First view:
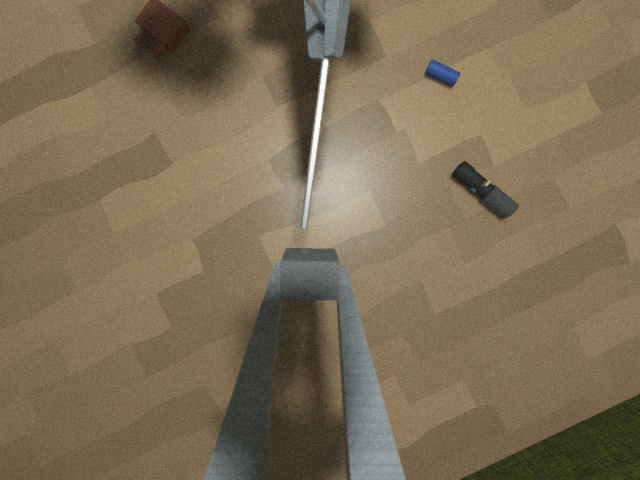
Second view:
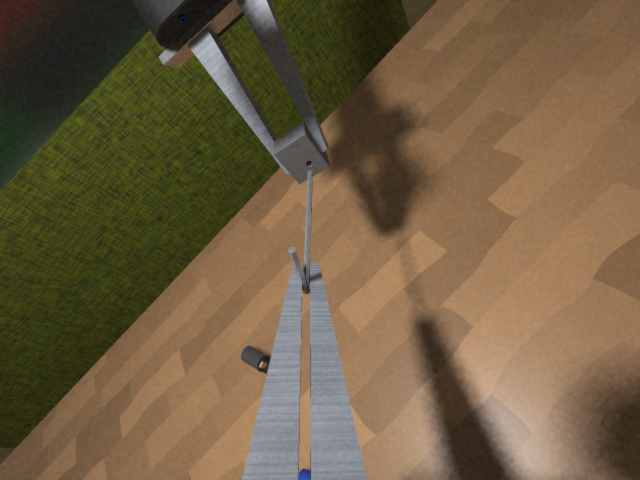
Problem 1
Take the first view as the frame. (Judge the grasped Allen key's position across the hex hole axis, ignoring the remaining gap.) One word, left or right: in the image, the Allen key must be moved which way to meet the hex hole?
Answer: right
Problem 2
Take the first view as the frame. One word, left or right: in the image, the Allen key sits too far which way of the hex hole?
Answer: left
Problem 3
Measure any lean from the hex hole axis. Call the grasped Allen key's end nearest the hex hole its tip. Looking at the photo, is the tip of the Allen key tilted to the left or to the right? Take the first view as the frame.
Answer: To the left.
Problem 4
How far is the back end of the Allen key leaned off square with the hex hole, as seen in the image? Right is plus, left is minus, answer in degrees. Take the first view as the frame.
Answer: 6°
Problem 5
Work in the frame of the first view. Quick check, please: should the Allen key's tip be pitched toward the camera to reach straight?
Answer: No
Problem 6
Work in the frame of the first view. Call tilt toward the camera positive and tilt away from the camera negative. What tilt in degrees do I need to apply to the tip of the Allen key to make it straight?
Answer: -2°
